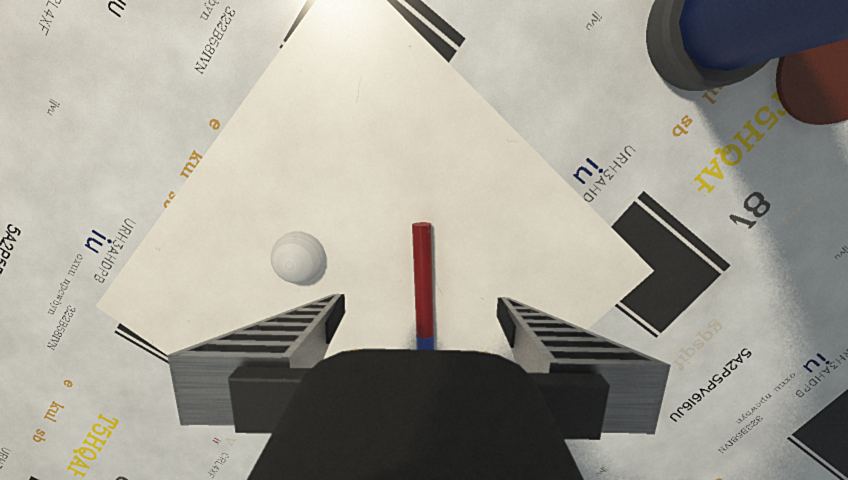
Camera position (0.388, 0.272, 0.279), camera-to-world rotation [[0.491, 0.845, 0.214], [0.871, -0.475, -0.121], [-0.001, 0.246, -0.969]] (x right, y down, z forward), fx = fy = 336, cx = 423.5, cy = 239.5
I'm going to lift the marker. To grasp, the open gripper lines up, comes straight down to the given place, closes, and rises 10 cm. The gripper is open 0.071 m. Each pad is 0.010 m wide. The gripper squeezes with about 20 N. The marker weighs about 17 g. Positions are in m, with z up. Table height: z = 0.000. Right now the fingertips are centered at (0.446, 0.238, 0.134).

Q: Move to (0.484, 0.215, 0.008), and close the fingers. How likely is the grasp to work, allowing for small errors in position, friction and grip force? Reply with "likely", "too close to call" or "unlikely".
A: too close to call
